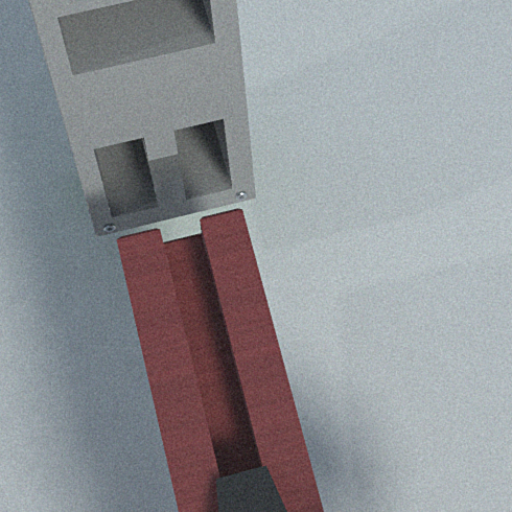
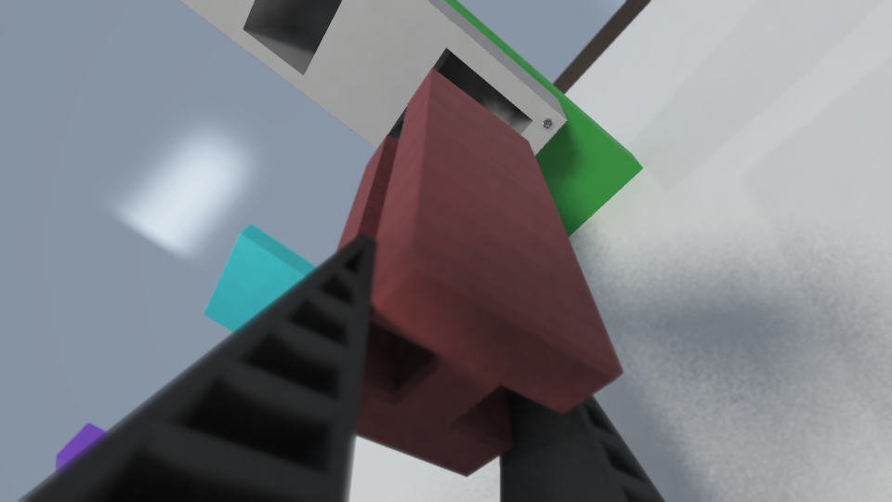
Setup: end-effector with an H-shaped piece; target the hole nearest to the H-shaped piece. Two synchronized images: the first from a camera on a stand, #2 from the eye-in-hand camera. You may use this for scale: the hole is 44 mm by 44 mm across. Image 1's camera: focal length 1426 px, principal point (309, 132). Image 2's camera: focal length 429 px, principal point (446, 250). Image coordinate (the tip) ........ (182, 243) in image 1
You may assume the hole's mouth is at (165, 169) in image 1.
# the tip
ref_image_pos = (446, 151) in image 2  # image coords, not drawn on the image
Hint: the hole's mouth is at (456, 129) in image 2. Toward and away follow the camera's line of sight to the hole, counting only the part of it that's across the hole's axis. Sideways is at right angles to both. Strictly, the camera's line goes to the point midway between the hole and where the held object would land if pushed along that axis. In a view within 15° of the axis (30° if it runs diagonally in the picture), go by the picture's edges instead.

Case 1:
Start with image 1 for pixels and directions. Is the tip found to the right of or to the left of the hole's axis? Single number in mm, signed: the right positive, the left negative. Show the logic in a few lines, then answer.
Tip at (182, 243), hole at (165, 169)
Gap along the axis ≈ 29.8 mm
Pushed straight in, it lands at (163, 170)
Its miss has a component of 2.0 px to the left
Scale that way ≈ 2.93 px/mm
Offset = 2.0 / 2.93 = 0.7 mm
Final answer: -0.7
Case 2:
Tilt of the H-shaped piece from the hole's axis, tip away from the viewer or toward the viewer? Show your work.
If it were straight, the H-shaped piece would be seen about 60° from end-on
It's seen about 70° from end-on
Its tail end leans 70 - 60 = 10° away from the viewer, so its tip points toward the viewer
Final answer: toward
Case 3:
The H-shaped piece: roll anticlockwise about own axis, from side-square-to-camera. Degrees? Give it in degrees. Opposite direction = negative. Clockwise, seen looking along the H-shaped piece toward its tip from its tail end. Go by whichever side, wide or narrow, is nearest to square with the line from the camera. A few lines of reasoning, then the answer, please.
Across its tip, its midline runs from (125, 257) to (239, 229)
Square to the camera, that would run from (125, 257) to (239, 228)
So it's rolled about 2° clockwise
Final answer: -2
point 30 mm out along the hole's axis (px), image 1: (184, 242)
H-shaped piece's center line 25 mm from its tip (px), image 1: (200, 313)
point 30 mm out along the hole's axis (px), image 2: (446, 150)
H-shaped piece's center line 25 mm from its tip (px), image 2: (446, 184)
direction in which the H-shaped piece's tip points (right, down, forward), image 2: [0.00, -0.59, 0.81]
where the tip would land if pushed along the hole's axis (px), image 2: (456, 130)
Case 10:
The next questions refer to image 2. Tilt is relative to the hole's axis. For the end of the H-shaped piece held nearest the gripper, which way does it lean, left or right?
right
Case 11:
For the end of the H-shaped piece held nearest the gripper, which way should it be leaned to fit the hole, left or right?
left
